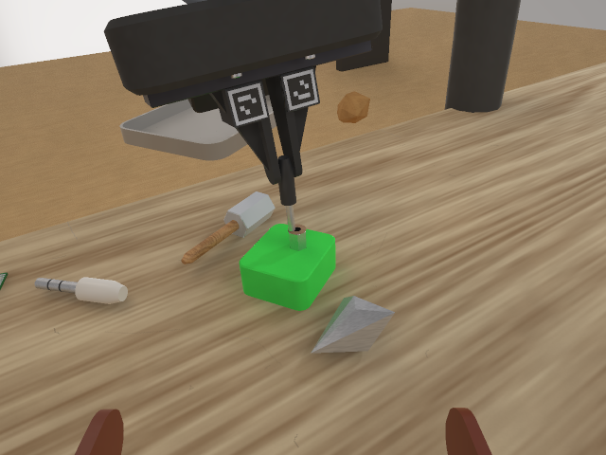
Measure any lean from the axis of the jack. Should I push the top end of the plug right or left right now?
Right

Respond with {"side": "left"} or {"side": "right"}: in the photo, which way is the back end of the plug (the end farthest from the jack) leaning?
{"side": "left"}

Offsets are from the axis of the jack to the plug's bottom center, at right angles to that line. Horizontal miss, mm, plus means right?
-2.8 mm

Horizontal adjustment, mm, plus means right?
2.8 mm
